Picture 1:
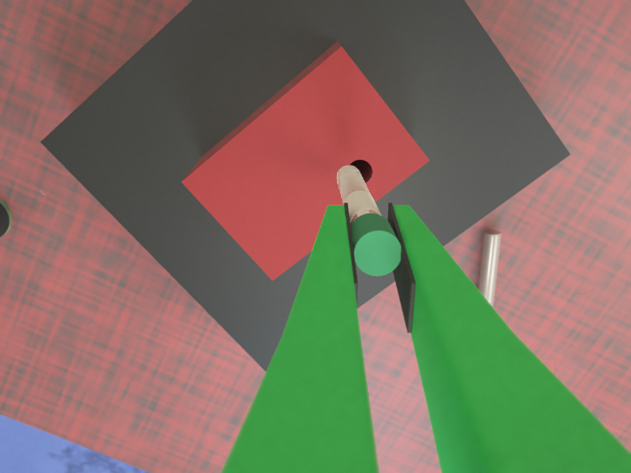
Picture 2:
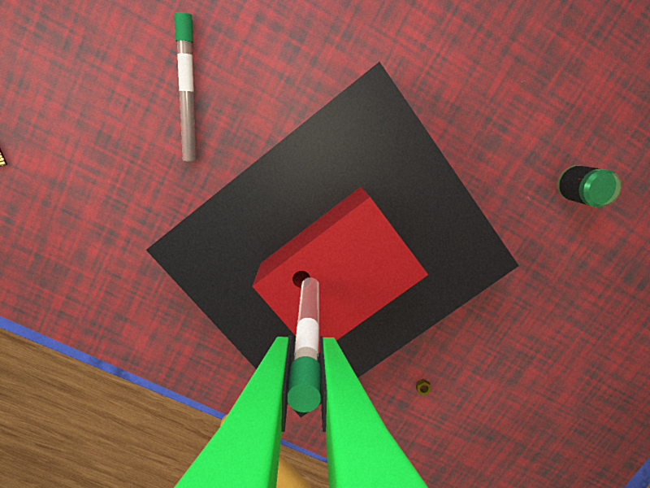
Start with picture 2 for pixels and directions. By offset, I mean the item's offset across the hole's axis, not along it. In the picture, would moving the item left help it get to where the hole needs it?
Yes

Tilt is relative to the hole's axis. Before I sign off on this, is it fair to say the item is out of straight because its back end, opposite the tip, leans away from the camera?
Yes

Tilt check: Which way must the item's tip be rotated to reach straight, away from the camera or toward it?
The tip must be rotated 3° away from the camera.
